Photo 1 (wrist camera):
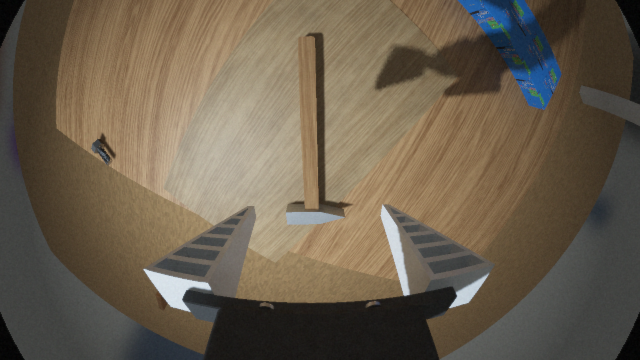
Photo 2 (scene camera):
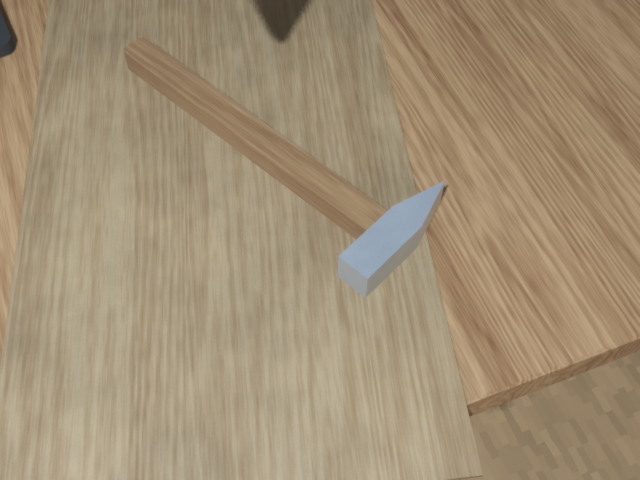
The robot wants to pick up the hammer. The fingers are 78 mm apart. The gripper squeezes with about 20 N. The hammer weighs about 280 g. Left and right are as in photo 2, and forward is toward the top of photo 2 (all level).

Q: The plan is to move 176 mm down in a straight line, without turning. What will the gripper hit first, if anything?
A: The table
